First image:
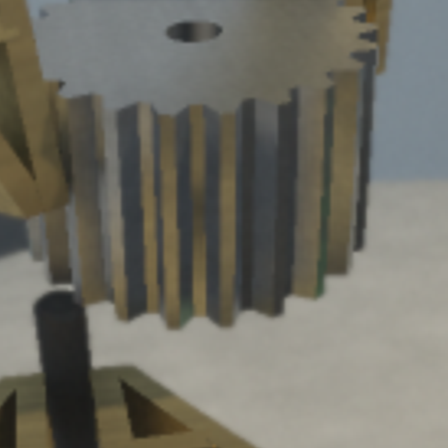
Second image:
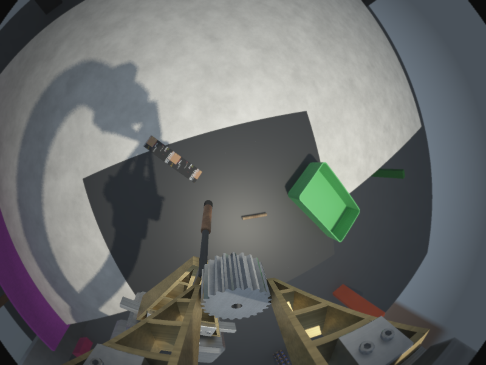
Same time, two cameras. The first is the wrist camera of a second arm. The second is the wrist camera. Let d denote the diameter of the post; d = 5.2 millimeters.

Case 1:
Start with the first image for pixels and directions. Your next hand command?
Shift the held gear 14 mm left and 11 mm to the near side. Then push it straight on.
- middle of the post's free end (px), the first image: (58, 301)
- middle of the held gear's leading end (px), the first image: (197, 224)
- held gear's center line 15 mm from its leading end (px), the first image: (195, 100)
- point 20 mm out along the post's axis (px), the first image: (39, 123)
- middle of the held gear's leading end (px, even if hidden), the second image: (232, 273)
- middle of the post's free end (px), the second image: (202, 276)
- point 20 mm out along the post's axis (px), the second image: (201, 305)
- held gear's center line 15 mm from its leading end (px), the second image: (235, 294)
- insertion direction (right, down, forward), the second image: [-0.12, -0.39, 0.91]
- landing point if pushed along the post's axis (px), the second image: (232, 272)
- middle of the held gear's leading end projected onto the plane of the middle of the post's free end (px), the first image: (197, 227)
